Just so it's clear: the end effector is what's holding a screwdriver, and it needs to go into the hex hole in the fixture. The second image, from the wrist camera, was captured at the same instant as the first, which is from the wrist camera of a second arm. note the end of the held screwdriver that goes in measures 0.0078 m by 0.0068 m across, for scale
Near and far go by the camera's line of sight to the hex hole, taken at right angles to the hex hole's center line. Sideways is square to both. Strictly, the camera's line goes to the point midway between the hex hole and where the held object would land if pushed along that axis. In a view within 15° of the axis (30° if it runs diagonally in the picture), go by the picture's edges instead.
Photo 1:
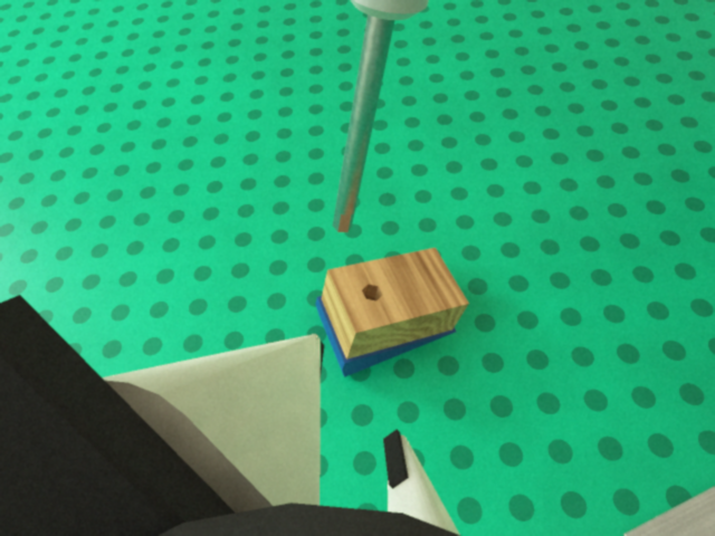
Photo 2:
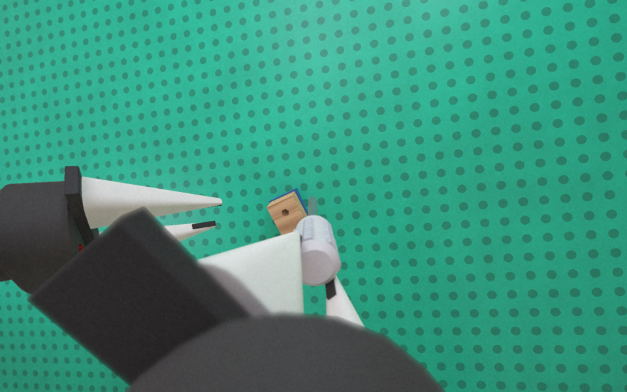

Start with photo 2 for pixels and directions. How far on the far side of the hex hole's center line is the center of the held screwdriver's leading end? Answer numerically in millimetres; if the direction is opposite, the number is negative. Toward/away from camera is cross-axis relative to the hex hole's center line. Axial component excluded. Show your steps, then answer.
Photo 2: tip at (312, 199), hex hole at (285, 212)
Photo 1: tip at (341, 227), hex hole at (372, 292)
Let g be the gap along the axis, d the offset away from photo 2's camera, and s the offset to the right in photo 2
s ≈ 20.7 mm
In photo 2 it looks -22.6 mm out along the axis: 0.35 g + 0.93 d - 0.11 s = -22.6
In photo 1 it looks 20.6 mm out along the axis: 0.61 g - 0.11 d + 0.79 s = 20.6
Solving: g = 2.8 mm, d = -22.9 mm
Answer: -22.9
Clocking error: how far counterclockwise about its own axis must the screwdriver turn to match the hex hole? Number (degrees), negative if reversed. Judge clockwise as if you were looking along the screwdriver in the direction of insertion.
-13
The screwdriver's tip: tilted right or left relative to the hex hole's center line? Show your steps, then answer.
Tip at (312, 199)
50 mm back along its center line: (313, 215)
If it were straight, that would be at (309, 216)
The difference has a component of 3.2 px right
At about 1.29 px/mm, that's 3.2 / 1.29 = 2.5 mm
Its back end leans asin(2.5 / 50) = 3° that way, so its tip points left
Answer: Left
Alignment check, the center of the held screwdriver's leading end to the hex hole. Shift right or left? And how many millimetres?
20.7 mm left
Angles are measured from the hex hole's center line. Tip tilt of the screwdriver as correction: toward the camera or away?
As correction, the tip should be tilted 3° toward the camera.
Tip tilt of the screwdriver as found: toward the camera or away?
As found, the tip is tilted 3° away from the camera.
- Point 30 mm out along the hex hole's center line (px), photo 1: (390, 240)
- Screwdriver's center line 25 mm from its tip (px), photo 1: (351, 177)
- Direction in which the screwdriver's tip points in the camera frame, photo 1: [-0.15, 0.65, 0.74]
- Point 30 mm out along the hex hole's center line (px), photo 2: (279, 223)
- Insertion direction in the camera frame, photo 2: [0.05, -0.25, 0.97]
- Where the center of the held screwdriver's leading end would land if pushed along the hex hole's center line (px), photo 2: (312, 198)
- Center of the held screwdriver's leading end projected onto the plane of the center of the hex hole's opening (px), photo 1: (340, 232)
